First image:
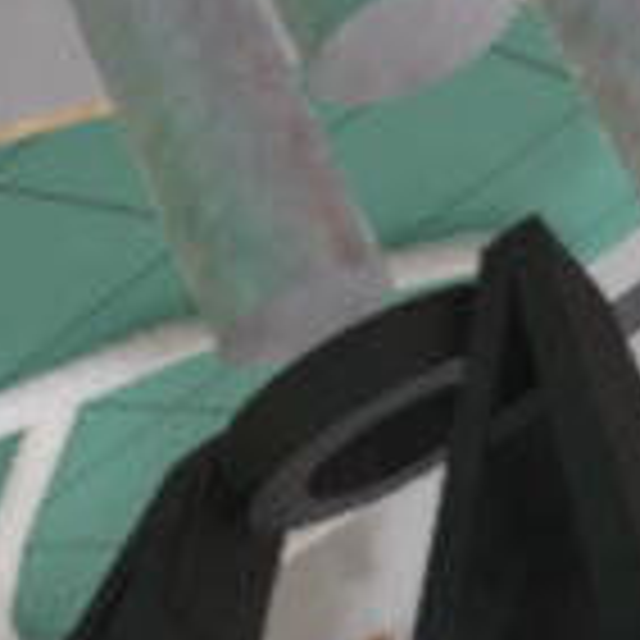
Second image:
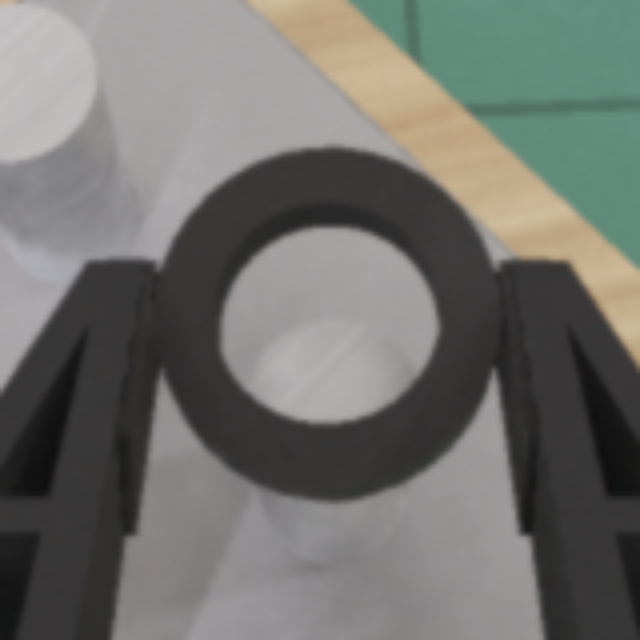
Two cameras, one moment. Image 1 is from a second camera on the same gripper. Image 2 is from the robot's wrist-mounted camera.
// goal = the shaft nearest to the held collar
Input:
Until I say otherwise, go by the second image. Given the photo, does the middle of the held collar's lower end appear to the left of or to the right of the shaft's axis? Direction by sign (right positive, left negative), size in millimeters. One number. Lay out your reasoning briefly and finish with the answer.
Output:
Leading end at [329, 330], shaft at [334, 409]
Gap along the axis ≈ 4.5 mm
Pushed straight on, it lands at [329, 344]
Its miss has a component of 4.6 px left
Scale that way ≈ 13.15 px/mm
Offset = 4.6 / 13.15 = 0.3 mm
Answer: -0.3
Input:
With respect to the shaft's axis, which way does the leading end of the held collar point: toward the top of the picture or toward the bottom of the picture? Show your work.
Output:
Leading end at [329, 330]
10 mm back along its center line: [324, 291]
If it were straight, that would be at [329, 296]
The difference has a component of 4.6 px toward the top of the picture
At about 14.14 px/mm, that's 4.6 / 14.14 = 0.3 mm
Its back end leans asin(0.3 / 10) = 2° that way, so its leading end points toward the bottom of the picture
Answer: down
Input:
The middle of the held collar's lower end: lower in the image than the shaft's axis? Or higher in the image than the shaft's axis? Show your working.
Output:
Leading end at [329, 330], shaft at [334, 409]
Gap along the axis ≈ 4.5 mm
Pushed straight on, it lands at [329, 344]
Its miss has a component of 65.1 px toward the top of the picture
Scale that way ≈ 13.11 px/mm
Offset = 65.1 / 13.11 = 5.0 mm
Answer: higher
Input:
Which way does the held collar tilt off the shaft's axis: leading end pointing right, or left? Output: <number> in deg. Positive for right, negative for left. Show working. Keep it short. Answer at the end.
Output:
Leading end at [329, 330]
10 mm back along its center line: [324, 291]
If it were straight, that would be at [329, 296]
The difference has a component of 5.4 px left
At about 14.45 px/mm, that's 5.4 / 14.45 = 0.4 mm
Its back end leans asin(0.4 / 10) = 2° that way, so its leading end points right
Answer: +2
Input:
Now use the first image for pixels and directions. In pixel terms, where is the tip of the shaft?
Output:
[307, 319]
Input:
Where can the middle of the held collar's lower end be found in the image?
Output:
[370, 374]
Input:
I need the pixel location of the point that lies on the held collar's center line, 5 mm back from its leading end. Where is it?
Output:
[400, 432]
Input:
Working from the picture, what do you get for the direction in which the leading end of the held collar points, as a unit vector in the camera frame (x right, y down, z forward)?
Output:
[-0.50, -0.77, 0.41]
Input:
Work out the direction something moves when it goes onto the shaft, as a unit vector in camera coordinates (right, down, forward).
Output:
[-0.45, -0.78, 0.43]
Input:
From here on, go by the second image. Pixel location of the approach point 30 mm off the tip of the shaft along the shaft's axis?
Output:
[335, 310]
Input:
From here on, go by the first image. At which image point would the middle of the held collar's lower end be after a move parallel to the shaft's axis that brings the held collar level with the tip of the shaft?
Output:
[346, 322]
